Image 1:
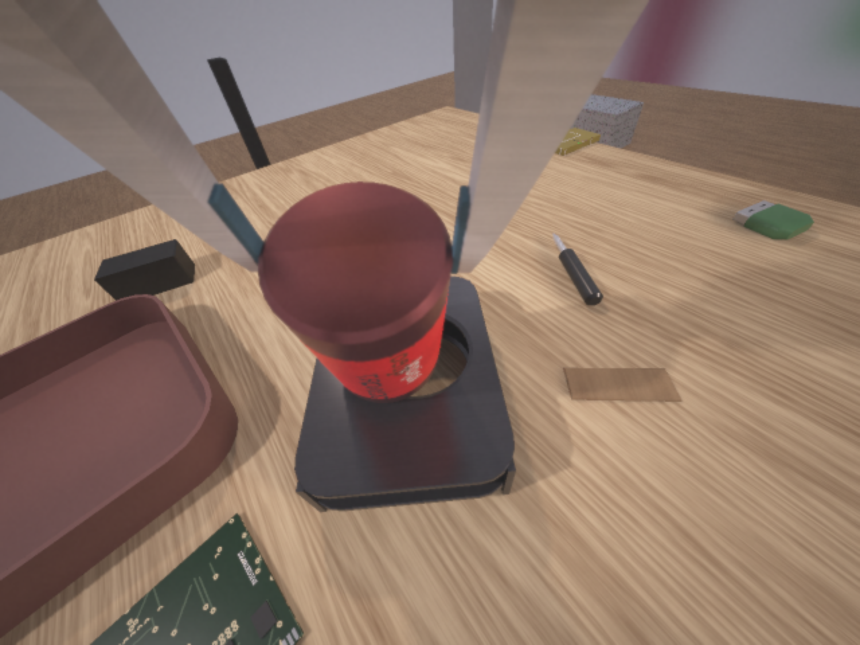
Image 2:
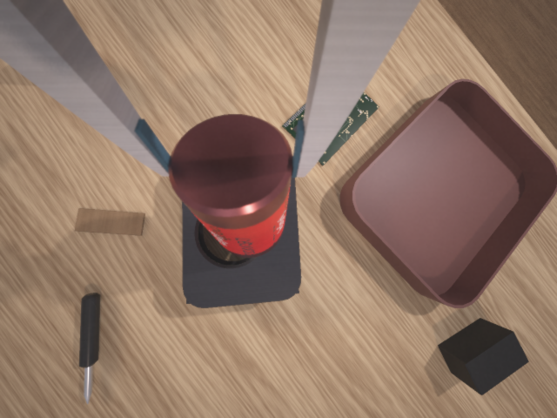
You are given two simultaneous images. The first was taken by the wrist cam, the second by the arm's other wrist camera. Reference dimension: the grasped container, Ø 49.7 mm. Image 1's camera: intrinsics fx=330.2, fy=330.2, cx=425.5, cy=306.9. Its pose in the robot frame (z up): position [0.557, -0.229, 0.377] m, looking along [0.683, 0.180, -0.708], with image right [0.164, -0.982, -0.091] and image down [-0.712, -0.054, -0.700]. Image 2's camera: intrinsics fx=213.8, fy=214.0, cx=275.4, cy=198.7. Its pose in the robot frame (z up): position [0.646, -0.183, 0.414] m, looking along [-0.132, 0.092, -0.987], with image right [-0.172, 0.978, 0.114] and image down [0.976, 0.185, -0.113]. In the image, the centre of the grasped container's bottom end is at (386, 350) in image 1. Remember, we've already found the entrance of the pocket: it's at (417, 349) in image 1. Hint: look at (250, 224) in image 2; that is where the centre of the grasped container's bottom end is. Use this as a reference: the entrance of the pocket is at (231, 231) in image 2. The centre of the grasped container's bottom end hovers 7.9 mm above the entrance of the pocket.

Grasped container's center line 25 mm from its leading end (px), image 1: (380, 331)
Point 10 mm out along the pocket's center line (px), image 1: (415, 336)
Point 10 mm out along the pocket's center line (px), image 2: (230, 232)
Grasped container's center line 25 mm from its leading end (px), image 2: (246, 211)
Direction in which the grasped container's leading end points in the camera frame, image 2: [-0.01, 0.43, 0.90]
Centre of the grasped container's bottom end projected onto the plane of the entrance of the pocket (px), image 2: (250, 224)
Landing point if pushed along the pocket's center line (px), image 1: (389, 360)

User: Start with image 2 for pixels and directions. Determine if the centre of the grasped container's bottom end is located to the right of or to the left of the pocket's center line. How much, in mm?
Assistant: 14.1 mm right

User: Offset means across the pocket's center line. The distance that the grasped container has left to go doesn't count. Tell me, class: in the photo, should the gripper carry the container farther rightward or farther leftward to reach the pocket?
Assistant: It should carry it farther leftward.

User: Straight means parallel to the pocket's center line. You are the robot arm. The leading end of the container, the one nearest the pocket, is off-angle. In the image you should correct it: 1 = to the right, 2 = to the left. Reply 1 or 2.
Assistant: 2

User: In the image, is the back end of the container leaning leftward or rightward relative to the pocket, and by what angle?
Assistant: Leftward, 5°

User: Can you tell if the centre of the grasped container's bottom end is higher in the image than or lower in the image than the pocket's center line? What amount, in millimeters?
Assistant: 5.7 mm higher

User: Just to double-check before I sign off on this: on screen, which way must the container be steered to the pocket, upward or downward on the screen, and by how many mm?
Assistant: Downward, 5.7 mm

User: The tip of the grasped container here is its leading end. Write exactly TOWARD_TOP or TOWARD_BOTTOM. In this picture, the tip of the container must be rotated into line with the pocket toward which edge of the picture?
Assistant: TOWARD_TOP

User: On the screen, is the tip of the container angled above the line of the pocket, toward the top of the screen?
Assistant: No
